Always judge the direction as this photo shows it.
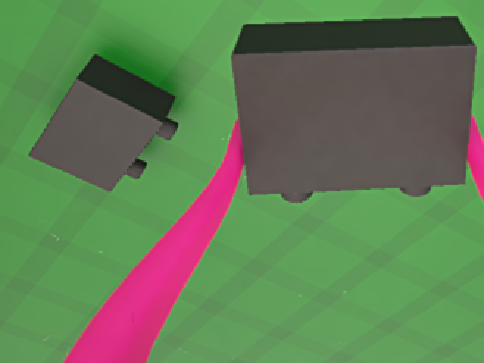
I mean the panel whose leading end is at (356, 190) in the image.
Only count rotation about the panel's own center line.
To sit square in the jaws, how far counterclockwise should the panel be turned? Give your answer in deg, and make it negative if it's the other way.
-3
